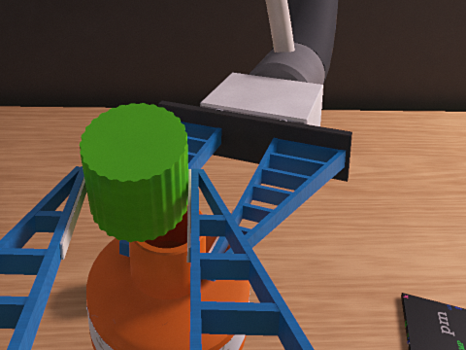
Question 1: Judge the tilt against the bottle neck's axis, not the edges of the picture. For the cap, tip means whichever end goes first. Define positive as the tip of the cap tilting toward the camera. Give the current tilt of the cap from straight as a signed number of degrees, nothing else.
-9.5
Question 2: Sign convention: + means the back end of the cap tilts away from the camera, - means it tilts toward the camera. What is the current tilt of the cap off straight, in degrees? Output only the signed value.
-9.5
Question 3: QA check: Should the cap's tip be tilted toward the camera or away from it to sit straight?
The tip should be tilted 9.5° toward the camera.
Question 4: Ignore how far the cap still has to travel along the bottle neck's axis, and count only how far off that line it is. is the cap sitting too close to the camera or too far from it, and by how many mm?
too close to the camera, 2 mm
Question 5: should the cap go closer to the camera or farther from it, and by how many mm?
farther from the camera, 2 mm
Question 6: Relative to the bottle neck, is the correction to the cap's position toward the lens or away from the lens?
Away from the lens
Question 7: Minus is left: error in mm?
-9 mm
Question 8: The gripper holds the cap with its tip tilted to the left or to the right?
The tip is tilted to the right.
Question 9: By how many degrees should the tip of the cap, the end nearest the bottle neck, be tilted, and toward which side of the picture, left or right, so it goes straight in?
1.9° to the left
